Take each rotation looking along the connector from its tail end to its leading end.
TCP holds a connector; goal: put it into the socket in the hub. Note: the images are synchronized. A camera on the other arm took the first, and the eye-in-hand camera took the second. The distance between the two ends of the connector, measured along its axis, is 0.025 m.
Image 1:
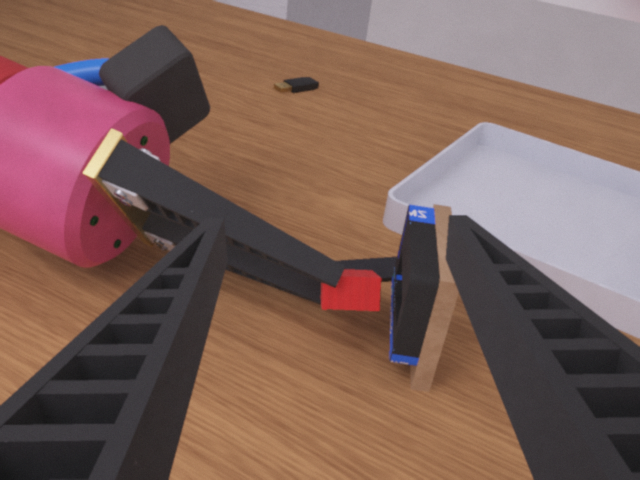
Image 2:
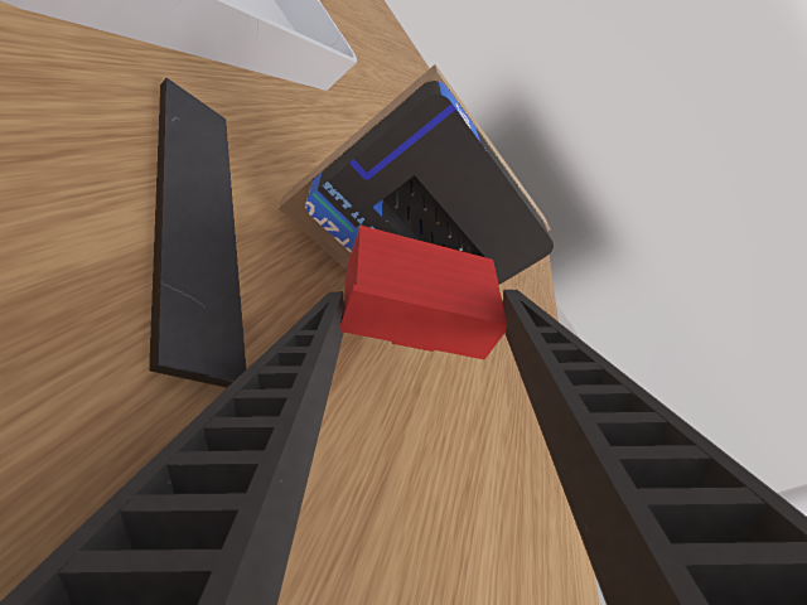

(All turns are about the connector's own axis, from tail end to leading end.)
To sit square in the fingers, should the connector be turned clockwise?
No
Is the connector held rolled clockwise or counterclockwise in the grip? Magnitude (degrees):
Clockwise, 20°
